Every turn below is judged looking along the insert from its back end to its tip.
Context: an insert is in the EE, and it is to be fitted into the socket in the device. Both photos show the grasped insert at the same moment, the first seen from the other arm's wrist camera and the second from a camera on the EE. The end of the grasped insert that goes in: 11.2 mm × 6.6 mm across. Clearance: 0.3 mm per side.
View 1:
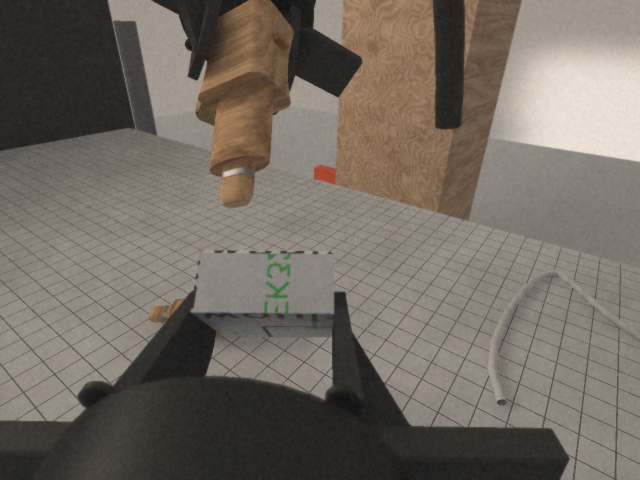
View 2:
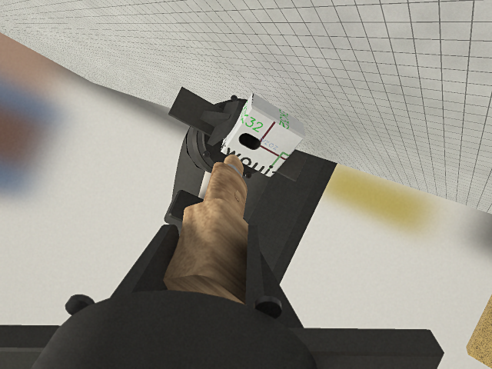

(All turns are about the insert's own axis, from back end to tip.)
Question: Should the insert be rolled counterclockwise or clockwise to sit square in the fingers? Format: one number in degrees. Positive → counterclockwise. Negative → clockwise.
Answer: -29.4
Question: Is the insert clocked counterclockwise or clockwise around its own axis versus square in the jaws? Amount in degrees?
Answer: Counterclockwise, 29.4°
